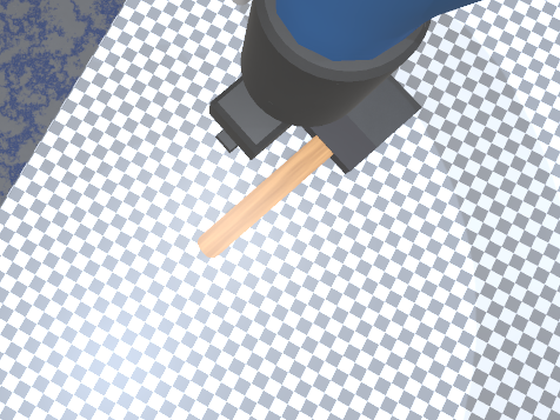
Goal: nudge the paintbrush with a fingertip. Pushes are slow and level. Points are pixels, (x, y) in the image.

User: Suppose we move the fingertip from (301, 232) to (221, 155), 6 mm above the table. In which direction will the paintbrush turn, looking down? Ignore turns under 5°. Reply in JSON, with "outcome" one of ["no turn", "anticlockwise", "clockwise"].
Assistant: {"outcome": "clockwise"}
